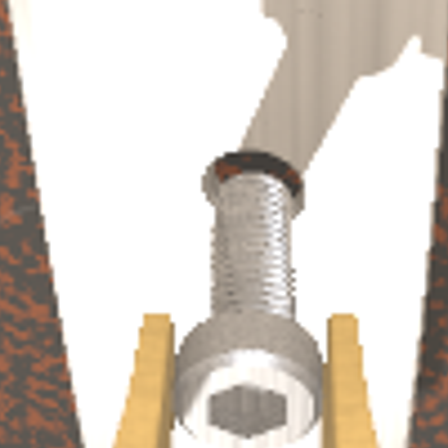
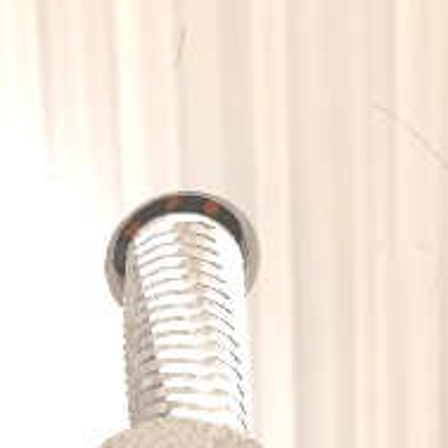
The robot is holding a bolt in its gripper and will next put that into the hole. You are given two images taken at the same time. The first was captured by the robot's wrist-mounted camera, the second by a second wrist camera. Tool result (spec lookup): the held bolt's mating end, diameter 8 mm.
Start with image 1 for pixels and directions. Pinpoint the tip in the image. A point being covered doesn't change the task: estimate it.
[253, 201]
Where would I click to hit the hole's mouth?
[254, 190]
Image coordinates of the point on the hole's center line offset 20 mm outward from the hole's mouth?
[210, 341]
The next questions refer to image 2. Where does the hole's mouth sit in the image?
[182, 261]
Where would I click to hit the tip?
[184, 258]
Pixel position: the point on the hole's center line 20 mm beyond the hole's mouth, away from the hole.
[243, 447]
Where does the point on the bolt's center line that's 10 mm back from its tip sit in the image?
[184, 357]
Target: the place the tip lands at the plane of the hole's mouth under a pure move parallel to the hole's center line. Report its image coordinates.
[181, 251]
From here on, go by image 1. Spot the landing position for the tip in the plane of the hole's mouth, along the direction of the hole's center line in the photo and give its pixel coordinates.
[254, 195]
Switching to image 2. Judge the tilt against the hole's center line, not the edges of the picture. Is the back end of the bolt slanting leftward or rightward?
It slants leftward.
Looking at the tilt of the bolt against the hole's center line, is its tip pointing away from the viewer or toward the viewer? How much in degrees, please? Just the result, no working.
3° toward
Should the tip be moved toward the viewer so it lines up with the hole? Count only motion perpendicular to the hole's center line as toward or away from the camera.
No
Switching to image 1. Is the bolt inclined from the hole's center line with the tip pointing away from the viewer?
Yes
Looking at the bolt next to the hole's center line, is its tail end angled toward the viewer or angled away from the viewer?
Toward
